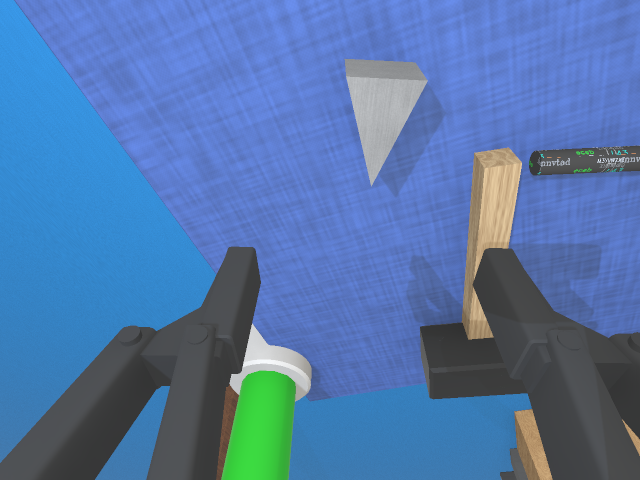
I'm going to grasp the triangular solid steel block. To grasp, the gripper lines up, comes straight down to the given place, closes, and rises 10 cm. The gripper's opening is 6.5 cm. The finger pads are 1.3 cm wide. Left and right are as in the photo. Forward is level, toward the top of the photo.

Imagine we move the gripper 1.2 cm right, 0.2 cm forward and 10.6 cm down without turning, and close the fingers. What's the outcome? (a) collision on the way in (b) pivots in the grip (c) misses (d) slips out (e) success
c

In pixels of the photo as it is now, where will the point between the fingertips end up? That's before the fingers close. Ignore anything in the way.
(377, 124)

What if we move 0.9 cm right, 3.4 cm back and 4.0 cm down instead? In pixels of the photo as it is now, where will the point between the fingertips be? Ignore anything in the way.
(375, 261)

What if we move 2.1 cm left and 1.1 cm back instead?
(299, 289)

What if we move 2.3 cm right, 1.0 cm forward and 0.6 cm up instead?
(457, 257)

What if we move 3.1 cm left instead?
(263, 264)
